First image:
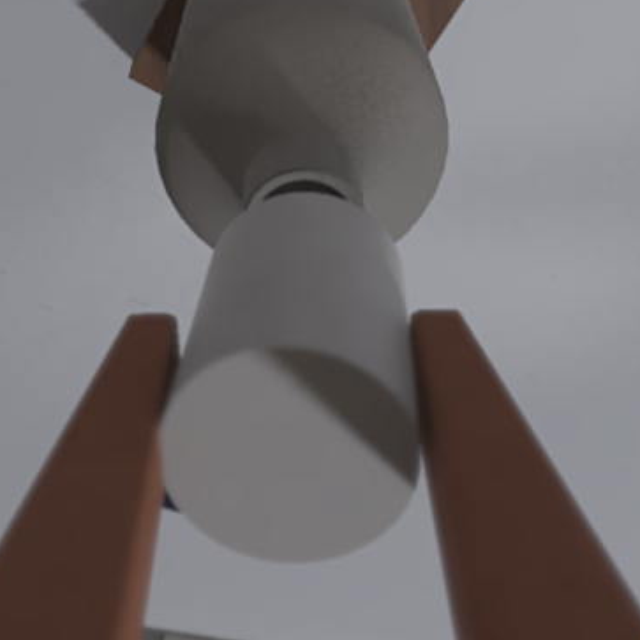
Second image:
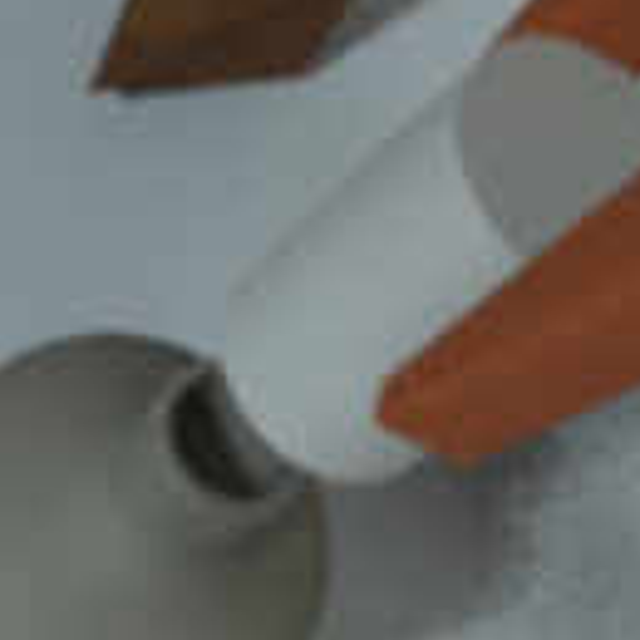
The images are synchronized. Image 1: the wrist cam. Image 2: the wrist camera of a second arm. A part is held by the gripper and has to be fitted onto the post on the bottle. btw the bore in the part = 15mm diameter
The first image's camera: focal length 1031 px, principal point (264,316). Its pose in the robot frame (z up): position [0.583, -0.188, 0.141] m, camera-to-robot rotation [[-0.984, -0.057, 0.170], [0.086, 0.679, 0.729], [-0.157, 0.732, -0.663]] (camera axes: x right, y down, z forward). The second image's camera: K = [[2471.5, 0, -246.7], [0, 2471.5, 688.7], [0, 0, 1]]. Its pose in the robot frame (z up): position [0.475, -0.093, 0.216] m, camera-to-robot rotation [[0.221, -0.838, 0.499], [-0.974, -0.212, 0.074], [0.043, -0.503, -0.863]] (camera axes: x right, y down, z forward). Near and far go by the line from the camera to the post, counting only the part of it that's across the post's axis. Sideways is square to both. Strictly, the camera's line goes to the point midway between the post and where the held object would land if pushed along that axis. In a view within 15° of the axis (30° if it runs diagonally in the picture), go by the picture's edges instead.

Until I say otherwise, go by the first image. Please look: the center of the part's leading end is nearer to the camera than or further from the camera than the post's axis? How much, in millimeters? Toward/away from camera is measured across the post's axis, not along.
1 mm nearer

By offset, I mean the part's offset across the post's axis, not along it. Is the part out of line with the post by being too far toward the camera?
Yes

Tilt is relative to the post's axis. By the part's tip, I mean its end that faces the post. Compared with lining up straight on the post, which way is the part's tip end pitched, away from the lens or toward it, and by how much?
Away from the lens, 5°

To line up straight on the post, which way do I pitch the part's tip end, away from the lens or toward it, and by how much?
Toward the lens, 5°

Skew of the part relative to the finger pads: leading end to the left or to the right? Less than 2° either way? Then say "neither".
Right
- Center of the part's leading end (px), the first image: (305,283)
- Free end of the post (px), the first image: (304,226)
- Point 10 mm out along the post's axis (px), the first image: (305,272)
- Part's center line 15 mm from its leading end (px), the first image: (298,360)
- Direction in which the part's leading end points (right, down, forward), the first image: [0.08, -0.47, 0.88]
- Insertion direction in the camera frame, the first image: [0.01, -0.54, 0.84]
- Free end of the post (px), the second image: (235,435)
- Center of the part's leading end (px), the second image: (329,366)
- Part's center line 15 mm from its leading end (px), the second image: (448,272)
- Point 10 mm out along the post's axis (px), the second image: (290,383)
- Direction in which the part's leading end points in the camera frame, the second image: [-0.34, 0.32, 0.88]
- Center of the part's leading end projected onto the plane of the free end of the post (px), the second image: (248,439)
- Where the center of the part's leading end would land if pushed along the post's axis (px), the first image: (303,216)

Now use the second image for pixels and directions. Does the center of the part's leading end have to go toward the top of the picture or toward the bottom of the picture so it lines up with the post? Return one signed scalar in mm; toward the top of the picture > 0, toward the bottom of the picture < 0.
1

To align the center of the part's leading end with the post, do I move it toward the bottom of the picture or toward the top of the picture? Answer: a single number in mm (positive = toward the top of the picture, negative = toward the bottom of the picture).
1
